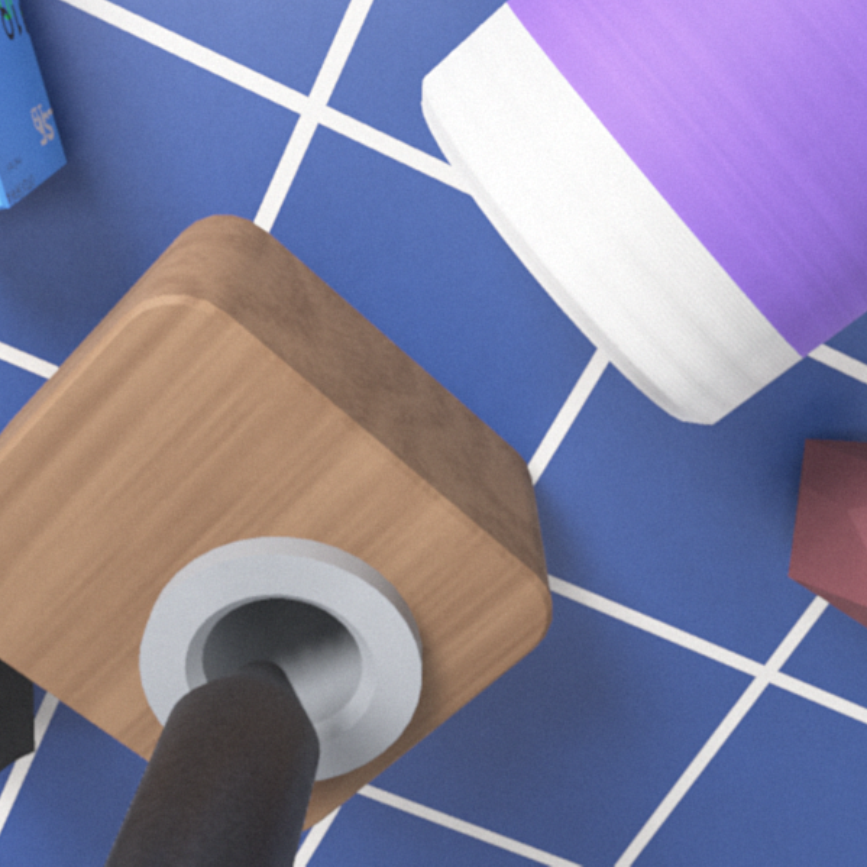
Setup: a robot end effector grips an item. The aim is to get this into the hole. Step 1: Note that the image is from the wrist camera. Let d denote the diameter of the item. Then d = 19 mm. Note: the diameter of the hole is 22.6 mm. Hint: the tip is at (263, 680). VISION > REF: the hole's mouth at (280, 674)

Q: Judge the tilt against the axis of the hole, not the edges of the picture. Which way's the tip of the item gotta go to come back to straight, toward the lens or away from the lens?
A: Away
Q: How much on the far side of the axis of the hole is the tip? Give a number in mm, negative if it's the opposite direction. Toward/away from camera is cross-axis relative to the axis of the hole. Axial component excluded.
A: -5.7
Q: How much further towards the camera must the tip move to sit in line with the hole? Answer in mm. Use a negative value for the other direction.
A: -5.7
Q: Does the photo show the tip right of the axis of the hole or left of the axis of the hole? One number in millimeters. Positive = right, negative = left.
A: -2.0
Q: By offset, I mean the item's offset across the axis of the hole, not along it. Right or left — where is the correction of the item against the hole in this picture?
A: Right
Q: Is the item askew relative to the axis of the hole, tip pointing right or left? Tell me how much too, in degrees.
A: right, 5°
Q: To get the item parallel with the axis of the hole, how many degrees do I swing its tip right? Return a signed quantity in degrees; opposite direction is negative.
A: -5
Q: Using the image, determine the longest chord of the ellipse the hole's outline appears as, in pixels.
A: 163 px
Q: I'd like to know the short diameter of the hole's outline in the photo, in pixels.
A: 130 px
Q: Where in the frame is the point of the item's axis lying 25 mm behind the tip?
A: (212, 832)
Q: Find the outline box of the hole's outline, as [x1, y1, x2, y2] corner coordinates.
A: [199, 607, 361, 737]
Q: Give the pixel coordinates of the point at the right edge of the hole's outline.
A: (360, 688)
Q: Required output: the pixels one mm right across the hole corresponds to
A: 7.2
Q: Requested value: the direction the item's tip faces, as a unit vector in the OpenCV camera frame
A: [0.10, -0.40, 0.91]
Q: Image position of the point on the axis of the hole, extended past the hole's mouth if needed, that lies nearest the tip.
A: (272, 716)
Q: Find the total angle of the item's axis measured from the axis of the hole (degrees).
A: 5°
